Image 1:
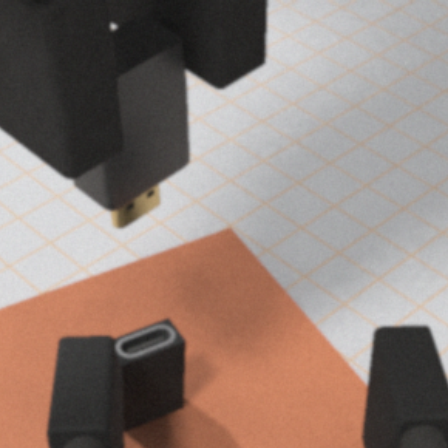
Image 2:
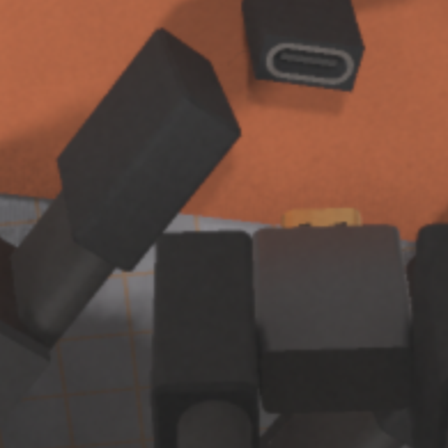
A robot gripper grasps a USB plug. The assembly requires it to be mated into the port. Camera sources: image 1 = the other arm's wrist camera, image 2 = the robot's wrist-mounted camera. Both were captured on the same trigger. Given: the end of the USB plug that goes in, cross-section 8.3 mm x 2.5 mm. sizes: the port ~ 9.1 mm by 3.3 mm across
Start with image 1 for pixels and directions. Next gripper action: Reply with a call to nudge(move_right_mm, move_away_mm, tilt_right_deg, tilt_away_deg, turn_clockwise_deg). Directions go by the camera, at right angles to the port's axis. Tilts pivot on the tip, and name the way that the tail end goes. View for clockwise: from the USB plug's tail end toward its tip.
nudge(1.1, 2.5, 4, 3, 14)
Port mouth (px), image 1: (145, 341)
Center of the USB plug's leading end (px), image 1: (136, 213)
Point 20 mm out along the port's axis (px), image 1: (144, 249)
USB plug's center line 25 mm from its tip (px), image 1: (121, 59)
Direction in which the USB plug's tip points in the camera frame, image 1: [0.04, 0.59, 0.81]
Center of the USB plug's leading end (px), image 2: (321, 217)
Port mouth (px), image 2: (309, 63)
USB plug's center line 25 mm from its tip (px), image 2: (335, 372)
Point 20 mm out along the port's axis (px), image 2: (333, 158)
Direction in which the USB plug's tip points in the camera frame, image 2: [-0.02, -0.65, 0.76]
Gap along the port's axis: 28.9 mm
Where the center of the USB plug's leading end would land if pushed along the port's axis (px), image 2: (288, 73)
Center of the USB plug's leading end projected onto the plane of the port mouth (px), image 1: (139, 352)
